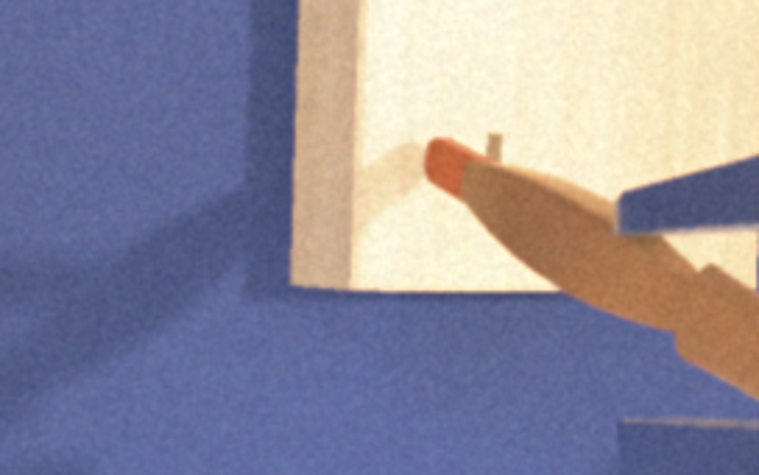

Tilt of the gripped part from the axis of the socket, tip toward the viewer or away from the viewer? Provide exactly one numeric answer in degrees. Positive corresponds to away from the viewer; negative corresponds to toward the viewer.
9

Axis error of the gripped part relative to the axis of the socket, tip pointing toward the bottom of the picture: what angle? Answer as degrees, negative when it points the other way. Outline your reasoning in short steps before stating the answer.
Tip at [429, 153]
30 mm back along its center line: [655, 286]
If it were straight, that would be at [730, 150]
The difference has a component of 135.1 px toward the bottom of the picture
At about 15.95 px/mm, that's 135.1 / 15.95 = 8.5 mm
Its tail end leans asin(8.5 / 30) = 16° that way, so its tip points toward the top of the picture
Answer: -16

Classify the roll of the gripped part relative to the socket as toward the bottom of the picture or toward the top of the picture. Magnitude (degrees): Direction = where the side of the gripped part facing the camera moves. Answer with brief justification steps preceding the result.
Across its tip, its midline runs from [426, 165] to [431, 141]
Matched to the socket, that would run from [426, 165] to [431, 141]
So it's rolled about 0°
Answer: 0 deg

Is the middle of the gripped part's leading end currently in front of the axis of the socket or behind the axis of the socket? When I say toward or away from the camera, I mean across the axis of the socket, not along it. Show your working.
Tip at [429, 153], socket at [494, 157]
Gap along the axis ≈ 0.5 mm
Pushed straight in, it lands at [425, 153]
Its miss has a component of 68.7 px toward the viewer
Scale that way ≈ 10.18 px/mm
Offset = 68.7 / 10.18 = 6.7 mm
Answer: in front

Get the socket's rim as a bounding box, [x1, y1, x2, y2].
[484, 131, 503, 182]

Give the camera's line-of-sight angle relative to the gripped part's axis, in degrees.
33 deg

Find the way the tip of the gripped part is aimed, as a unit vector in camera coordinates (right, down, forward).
[-0.33, -0.33, 0.88]

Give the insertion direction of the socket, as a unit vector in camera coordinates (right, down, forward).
[-0.49, -0.05, 0.87]

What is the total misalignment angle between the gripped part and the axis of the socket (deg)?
19 deg
